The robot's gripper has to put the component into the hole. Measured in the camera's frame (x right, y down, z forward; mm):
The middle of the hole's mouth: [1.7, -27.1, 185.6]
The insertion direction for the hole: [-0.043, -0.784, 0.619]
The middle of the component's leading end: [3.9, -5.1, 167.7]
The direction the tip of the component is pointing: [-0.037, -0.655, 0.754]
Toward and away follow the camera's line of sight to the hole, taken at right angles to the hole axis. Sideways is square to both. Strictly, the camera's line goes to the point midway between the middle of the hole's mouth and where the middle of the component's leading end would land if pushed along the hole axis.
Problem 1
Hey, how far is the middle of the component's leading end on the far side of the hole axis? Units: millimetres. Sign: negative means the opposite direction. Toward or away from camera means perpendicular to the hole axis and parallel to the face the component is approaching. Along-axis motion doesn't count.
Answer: 0
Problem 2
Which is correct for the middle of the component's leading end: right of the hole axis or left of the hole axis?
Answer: Right
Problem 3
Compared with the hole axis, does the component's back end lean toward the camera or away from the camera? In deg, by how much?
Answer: Toward, 11 deg
